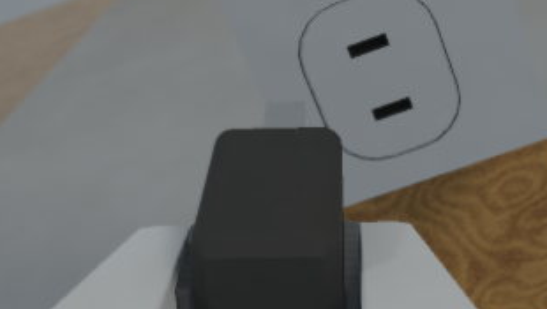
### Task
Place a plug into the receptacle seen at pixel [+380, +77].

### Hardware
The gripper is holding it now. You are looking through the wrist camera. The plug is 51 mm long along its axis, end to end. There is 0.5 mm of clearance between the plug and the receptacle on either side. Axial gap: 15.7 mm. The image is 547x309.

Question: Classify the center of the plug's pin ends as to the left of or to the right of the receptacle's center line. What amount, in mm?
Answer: 15.8 mm left
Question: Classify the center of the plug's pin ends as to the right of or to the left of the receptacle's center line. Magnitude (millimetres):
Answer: 15.8 mm left
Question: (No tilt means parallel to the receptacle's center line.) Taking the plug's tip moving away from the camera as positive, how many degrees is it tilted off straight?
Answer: -2°
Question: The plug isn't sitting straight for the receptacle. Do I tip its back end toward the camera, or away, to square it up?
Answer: Toward
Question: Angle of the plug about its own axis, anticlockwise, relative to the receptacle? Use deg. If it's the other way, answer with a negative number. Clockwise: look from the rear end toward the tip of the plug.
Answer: -19
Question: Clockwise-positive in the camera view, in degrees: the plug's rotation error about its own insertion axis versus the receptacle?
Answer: 19°
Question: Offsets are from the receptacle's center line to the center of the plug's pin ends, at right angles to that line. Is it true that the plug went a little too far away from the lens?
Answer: Yes
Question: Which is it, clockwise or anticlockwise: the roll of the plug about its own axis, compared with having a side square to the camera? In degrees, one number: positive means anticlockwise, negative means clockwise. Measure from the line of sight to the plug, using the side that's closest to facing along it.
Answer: 8
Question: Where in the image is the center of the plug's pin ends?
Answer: (288, 140)
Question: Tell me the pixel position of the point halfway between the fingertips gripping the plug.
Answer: (276, 236)
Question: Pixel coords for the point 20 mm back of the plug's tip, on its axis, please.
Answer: (281, 200)
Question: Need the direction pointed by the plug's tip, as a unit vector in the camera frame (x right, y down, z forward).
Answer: [-0.01, -0.46, 0.89]
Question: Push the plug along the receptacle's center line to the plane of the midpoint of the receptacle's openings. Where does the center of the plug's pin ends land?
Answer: (291, 104)
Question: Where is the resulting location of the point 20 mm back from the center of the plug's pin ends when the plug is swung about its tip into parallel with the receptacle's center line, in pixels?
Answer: (283, 196)
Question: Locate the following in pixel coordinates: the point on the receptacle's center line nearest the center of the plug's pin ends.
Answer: (384, 112)
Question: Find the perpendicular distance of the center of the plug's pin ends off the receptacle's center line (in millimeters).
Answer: 16.6
